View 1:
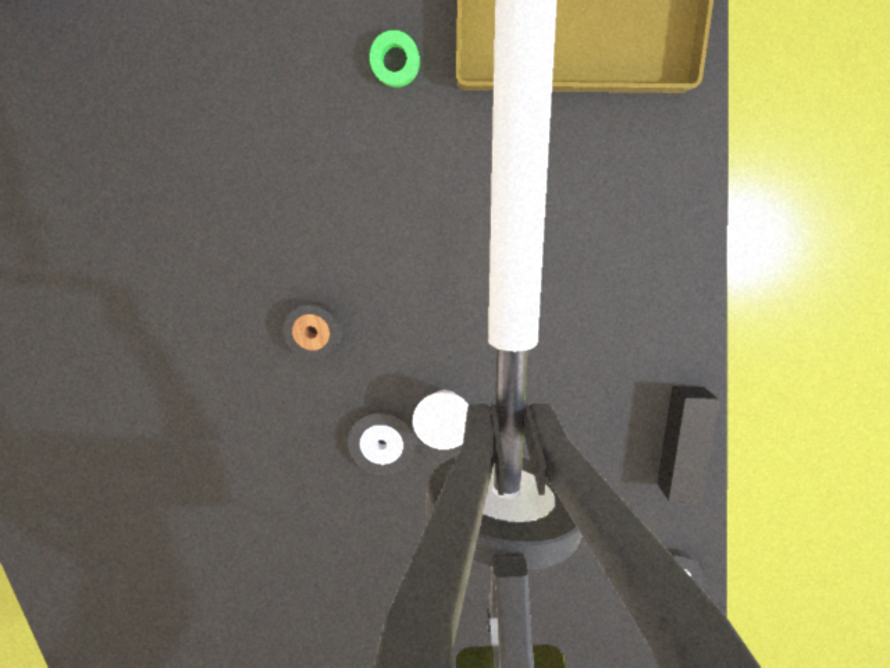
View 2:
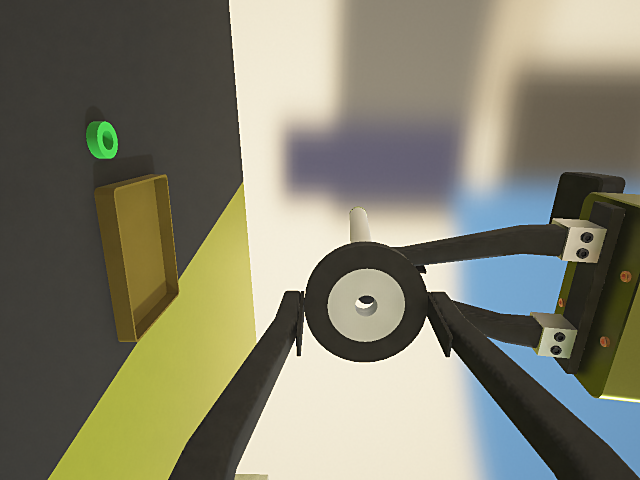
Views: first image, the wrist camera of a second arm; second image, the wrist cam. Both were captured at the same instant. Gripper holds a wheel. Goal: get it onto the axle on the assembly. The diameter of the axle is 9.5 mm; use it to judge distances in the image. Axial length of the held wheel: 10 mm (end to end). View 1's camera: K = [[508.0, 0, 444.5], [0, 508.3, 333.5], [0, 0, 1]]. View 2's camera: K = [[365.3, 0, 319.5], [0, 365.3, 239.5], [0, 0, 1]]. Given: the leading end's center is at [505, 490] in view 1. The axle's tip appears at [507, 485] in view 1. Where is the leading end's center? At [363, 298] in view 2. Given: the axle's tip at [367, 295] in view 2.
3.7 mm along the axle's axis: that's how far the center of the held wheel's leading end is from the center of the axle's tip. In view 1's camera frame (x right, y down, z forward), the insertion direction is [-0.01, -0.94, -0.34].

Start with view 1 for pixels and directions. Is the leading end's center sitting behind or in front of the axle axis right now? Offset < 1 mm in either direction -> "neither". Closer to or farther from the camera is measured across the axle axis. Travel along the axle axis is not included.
behind
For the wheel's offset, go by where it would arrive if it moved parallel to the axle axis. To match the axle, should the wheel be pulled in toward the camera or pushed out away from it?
Pulled in
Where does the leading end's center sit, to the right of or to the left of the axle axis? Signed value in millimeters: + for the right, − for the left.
-0.4
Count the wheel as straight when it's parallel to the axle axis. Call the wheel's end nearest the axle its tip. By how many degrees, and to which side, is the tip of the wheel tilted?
6° to the right
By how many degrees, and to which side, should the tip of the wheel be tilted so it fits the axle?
6° to the left
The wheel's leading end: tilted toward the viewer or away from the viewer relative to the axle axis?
away
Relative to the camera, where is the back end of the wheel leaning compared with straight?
Toward the camera
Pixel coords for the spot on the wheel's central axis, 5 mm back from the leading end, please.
[503, 503]
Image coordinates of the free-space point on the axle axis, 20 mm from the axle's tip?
[505, 531]
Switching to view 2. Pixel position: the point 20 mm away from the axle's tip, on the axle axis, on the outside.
[369, 316]
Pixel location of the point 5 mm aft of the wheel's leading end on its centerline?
[364, 302]
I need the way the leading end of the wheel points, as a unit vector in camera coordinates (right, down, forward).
[-0.01, -0.20, 0.98]
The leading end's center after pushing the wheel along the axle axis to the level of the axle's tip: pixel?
[363, 294]
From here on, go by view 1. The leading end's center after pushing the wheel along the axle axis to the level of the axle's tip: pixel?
[506, 481]
